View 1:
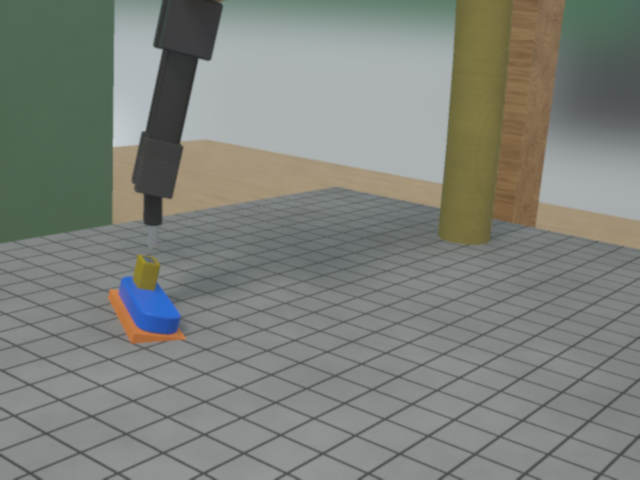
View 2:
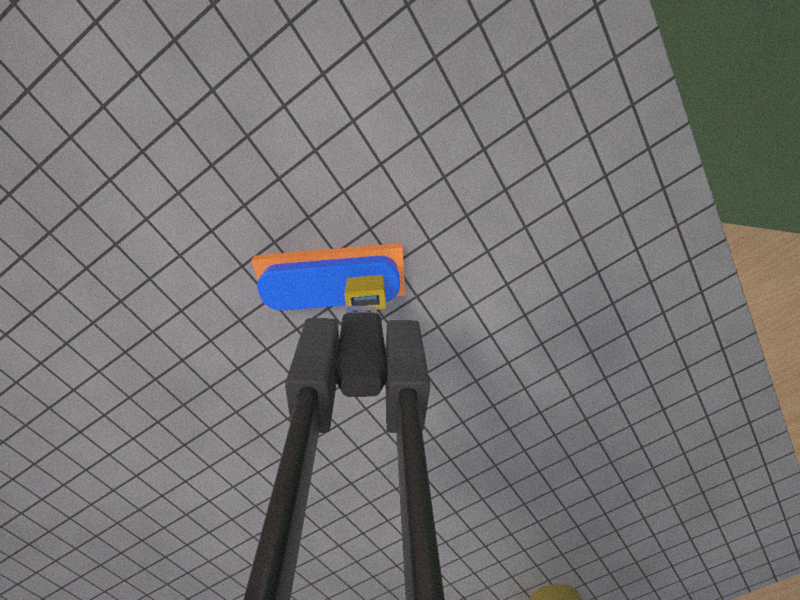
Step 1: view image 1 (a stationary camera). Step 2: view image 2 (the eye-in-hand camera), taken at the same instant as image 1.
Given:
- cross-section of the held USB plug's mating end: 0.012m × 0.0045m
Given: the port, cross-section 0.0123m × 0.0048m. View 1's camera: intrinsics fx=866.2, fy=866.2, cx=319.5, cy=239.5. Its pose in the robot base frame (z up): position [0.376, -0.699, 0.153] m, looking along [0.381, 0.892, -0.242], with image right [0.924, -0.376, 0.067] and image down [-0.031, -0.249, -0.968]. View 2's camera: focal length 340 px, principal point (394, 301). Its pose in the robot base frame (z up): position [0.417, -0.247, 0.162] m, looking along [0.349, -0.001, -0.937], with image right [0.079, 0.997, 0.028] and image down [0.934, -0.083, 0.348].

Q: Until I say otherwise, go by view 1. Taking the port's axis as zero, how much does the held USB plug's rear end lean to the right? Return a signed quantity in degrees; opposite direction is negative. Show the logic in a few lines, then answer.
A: Tip at (152, 245)
20 mm back along its center line: (152, 208)
If it were straight, that would be at (160, 209)
The difference has a component of 7.6 px to the left
At about 1.95 px/mm, that's 7.6 / 1.95 = 3.9 mm
Its rear end leans asin(3.9 / 20) = 11° that way, so its tip points to the right
Answer: -11
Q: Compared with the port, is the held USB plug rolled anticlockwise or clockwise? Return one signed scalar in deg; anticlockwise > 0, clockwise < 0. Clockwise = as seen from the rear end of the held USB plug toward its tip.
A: -7
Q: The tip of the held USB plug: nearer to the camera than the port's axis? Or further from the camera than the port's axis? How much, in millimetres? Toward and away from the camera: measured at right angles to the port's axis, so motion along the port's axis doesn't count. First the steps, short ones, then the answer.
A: View 1: tip at (152, 245), port at (149, 259)
View 2: tip at (361, 311), port at (365, 301)
Let g be the gap along the axis, d the offset away from view 1's camera, and s the offset to the right in view 1
s ≈ 0.2 mm
In view 1 it looks 7.5 mm out along the axis: 0.97 g + 0.23 d = 7.5
In view 2 it looks -1.2 mm across the axis (right is positive): 1.0 d - 0.09 s = -1.2
Solving: g = 8.0 mm, d = -1.2 mm
Answer: 1.2 mm nearer
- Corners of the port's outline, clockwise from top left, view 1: (142, 256), (151, 257), (155, 263), (146, 262)
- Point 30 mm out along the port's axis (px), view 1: (160, 205)
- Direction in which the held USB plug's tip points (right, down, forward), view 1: [-0.05, 0.98, 0.19]
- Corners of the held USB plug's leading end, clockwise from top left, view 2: (346, 305), (376, 306), (376, 316), (346, 316)
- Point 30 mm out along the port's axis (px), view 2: (362, 345)
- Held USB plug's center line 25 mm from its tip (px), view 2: (361, 338)
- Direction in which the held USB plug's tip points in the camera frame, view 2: [-0.09, -0.35, 0.93]
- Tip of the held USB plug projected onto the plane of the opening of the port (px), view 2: (362, 300)
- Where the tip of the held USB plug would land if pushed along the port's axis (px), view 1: (149, 260)
